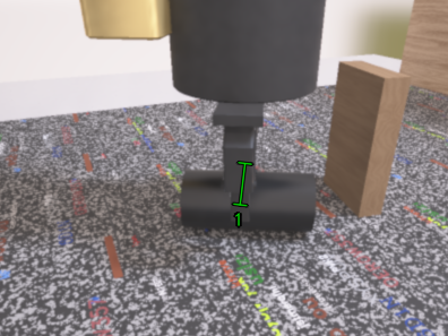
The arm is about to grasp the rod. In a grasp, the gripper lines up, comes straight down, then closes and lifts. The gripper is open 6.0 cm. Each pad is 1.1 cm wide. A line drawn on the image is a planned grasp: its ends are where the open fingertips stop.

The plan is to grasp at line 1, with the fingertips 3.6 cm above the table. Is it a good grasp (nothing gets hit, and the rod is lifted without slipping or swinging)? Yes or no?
No
